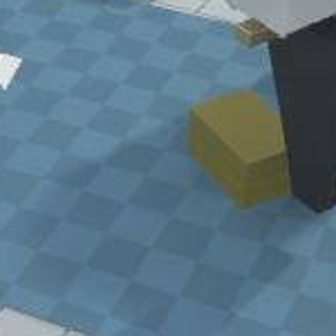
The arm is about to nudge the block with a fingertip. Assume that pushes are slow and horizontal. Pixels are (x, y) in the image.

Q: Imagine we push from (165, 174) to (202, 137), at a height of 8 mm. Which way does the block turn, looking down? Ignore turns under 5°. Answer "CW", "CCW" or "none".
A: CW
